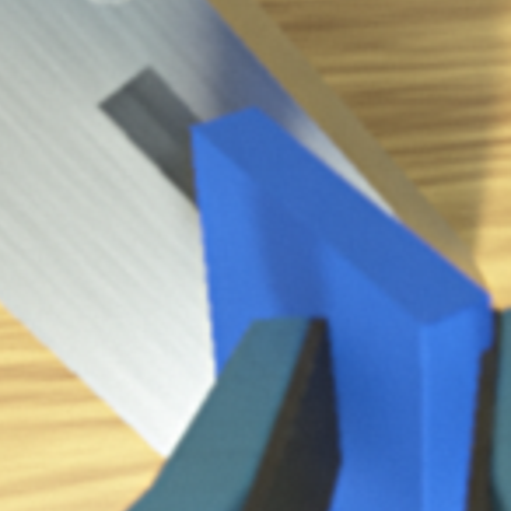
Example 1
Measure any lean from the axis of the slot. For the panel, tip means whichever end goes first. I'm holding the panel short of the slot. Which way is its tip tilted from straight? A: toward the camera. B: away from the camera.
A

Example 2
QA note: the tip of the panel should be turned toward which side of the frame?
Right

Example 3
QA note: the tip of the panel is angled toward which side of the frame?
Left

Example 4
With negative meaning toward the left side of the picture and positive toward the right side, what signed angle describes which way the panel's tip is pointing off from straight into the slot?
-23.6°

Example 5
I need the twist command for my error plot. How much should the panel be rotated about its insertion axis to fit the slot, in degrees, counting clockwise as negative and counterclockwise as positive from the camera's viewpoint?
32.9°
